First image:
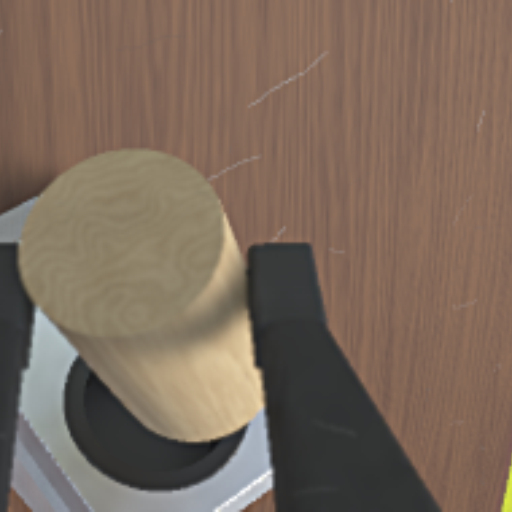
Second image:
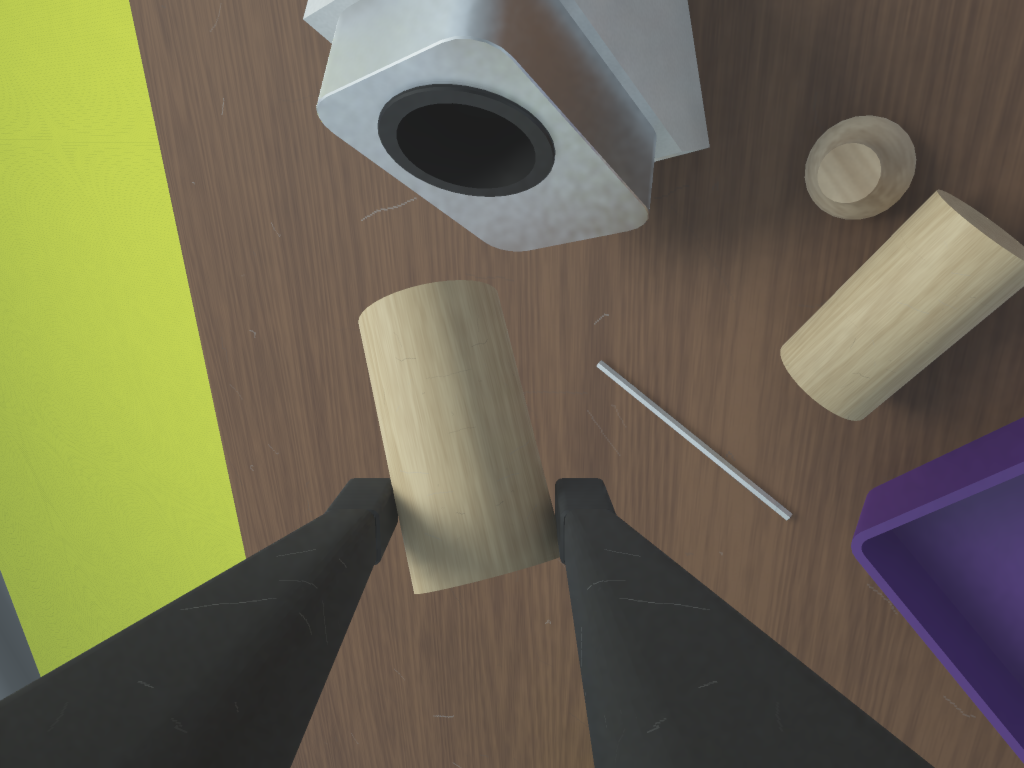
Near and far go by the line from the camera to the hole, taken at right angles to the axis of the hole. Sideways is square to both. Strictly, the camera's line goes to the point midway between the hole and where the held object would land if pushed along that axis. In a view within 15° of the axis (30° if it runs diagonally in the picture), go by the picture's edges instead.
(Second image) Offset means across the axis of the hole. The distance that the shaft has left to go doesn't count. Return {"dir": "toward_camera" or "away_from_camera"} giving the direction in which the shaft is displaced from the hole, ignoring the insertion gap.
{"dir": "toward_camera"}
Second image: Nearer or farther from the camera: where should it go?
farther
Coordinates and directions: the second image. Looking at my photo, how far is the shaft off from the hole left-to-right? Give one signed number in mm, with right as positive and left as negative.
-1.6 mm
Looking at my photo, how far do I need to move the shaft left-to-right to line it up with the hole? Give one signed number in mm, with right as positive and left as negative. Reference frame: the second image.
+1.6 mm
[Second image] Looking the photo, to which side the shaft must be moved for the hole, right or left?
Right
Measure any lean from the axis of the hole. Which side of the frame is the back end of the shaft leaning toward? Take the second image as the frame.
Right
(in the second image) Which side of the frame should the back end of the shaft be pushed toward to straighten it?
Left
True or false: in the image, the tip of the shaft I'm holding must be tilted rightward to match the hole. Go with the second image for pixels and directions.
True
